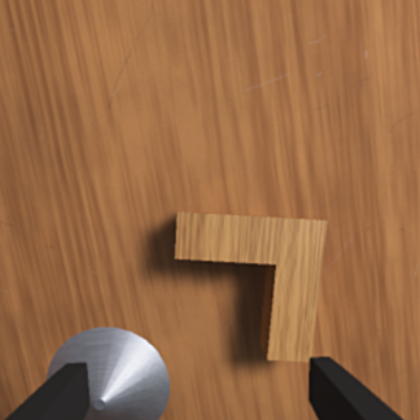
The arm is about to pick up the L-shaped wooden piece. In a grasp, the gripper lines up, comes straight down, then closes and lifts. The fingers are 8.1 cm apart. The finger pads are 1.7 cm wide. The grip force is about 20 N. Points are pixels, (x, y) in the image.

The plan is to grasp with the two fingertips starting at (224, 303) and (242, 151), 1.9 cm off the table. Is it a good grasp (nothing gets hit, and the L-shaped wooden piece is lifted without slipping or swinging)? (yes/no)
yes
